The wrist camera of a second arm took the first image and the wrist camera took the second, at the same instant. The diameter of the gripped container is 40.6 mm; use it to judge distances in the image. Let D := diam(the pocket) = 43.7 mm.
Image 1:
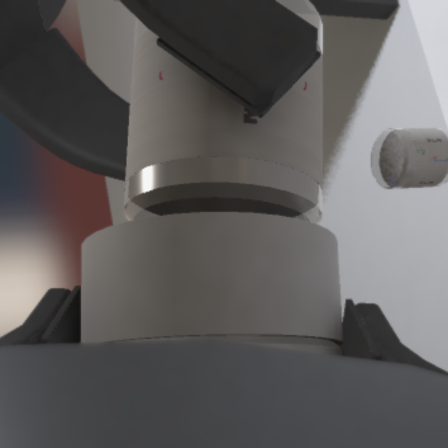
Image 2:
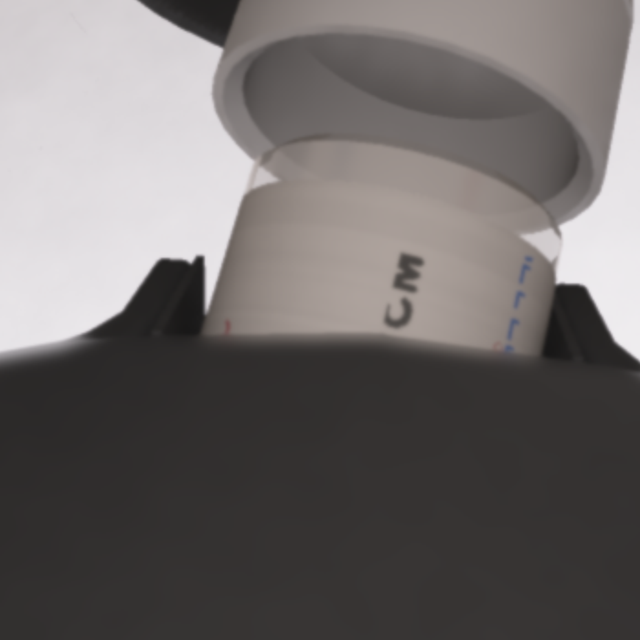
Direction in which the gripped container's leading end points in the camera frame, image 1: [-0.04, 0.99, -0.17]
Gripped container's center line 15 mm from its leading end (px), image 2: (380, 312)
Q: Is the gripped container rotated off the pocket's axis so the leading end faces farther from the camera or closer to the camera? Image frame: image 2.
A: Closer
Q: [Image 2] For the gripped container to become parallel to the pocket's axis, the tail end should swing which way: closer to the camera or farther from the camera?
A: Closer
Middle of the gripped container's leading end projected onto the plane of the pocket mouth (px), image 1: (222, 253)
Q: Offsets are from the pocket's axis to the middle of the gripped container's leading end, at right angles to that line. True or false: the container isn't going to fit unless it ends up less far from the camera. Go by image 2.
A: True
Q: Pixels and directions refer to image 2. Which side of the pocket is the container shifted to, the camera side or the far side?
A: The far side, 2.8 mm.
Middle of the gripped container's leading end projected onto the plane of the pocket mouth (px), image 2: (417, 165)
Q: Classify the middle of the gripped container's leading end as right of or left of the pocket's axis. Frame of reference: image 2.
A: Right
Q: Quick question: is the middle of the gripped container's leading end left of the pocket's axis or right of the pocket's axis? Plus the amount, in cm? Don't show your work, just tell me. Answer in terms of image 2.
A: Right, 0.22 cm
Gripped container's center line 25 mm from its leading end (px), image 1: (225, 113)
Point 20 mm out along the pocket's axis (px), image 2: (365, 295)
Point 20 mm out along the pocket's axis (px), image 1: (206, 156)
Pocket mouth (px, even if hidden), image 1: (209, 250)
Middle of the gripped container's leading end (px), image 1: (222, 227)
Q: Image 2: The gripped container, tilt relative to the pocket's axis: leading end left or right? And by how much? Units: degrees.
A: 0°
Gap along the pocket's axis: 0.54 cm
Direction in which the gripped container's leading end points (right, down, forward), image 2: [0.24, -0.94, 0.25]
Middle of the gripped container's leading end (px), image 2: (407, 202)
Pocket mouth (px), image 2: (403, 151)
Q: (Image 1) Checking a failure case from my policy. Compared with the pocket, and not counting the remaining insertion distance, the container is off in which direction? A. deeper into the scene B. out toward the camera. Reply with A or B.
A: A
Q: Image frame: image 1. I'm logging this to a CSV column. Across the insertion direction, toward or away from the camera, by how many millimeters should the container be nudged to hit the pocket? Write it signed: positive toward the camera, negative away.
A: 2.3
